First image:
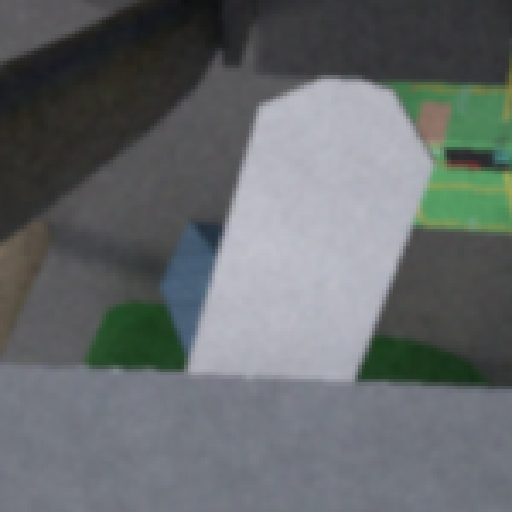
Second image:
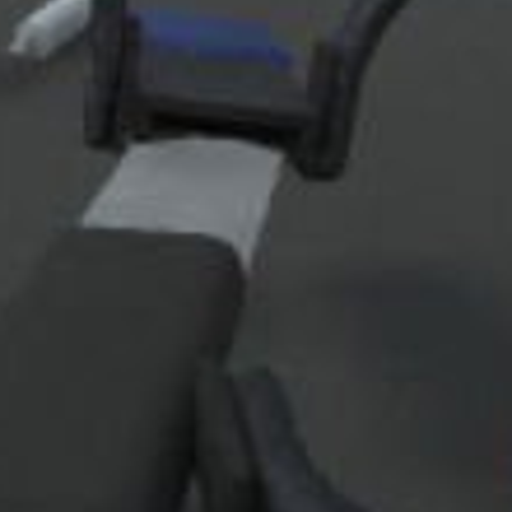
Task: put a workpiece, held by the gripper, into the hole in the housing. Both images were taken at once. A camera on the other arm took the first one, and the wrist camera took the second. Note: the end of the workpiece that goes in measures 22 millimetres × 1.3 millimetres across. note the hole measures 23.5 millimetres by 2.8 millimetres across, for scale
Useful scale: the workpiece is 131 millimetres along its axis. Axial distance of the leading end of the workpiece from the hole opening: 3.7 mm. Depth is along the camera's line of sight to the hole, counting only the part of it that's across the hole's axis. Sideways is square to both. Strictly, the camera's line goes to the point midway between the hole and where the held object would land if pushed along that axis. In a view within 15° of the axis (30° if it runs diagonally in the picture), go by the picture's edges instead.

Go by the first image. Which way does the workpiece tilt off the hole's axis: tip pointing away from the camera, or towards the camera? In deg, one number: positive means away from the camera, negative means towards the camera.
-1

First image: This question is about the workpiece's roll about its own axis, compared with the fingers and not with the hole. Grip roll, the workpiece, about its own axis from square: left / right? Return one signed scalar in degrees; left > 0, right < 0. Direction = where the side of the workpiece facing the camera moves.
0

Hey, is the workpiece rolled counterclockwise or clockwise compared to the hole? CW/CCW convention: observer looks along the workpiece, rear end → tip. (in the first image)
counterclockwise

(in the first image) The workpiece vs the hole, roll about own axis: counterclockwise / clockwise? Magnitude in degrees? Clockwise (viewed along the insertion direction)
counterclockwise, 8°

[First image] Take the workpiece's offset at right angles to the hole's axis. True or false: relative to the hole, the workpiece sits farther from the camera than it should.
True

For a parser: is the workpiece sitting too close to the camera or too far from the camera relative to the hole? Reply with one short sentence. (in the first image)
It is too far from the camera.

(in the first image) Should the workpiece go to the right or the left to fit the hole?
It should go to the right.

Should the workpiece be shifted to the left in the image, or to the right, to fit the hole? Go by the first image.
It should be shifted to the right.
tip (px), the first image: (364, 80)
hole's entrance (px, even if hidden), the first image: (382, 60)
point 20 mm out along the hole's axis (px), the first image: (377, 195)
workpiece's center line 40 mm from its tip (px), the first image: (288, 315)
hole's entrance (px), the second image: (225, 130)
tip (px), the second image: (213, 141)
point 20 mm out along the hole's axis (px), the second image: (241, 165)
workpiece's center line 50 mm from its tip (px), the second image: (164, 239)
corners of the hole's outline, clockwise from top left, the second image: (151, 111), (302, 131), (299, 148), (148, 128)
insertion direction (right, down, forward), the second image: [0.00, -0.32, 0.95]
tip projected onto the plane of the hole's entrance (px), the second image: (211, 134)
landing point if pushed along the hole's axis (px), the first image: (365, 53)

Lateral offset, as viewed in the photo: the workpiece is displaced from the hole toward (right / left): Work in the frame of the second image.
Left
